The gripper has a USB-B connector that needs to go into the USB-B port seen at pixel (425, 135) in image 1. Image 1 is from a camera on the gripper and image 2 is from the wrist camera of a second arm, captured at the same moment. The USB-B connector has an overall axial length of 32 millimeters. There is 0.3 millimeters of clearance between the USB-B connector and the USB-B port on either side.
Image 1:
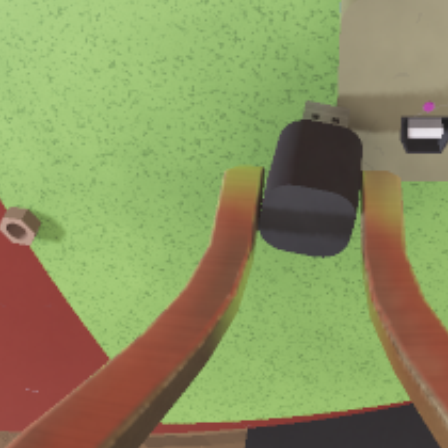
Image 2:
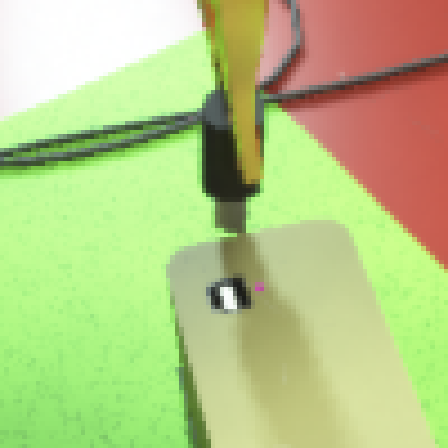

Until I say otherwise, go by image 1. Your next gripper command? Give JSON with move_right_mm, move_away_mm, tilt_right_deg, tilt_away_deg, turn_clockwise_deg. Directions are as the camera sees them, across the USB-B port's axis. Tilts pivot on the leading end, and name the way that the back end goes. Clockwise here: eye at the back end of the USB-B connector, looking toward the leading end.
{"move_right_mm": 18.5, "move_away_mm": 5.9, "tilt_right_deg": 2, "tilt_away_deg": 6, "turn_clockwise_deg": -9}
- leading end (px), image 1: [324, 120]
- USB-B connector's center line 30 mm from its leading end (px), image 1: [308, 214]
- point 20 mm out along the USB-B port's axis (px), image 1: [434, 203]
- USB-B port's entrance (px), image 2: [228, 295]
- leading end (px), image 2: [229, 221]
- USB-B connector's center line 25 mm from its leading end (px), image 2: [232, 134]
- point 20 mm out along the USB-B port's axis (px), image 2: [221, 231]
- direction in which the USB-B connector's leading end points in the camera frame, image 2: [-0.02, 0.71, 0.70]
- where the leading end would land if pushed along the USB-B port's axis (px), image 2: [229, 228]
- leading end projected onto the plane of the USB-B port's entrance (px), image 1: [324, 113]

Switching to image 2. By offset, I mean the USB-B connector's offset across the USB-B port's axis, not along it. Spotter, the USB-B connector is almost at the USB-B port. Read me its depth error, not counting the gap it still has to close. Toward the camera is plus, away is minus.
-19 mm

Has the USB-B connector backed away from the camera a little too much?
Yes
